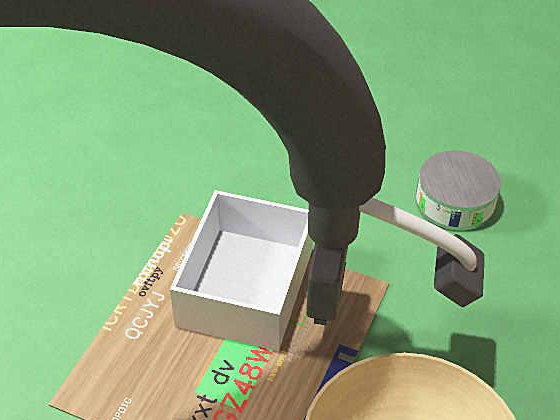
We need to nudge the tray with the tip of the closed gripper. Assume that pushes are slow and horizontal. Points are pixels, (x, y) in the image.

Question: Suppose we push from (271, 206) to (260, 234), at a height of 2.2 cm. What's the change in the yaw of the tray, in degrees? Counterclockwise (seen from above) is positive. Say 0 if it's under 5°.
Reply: 0
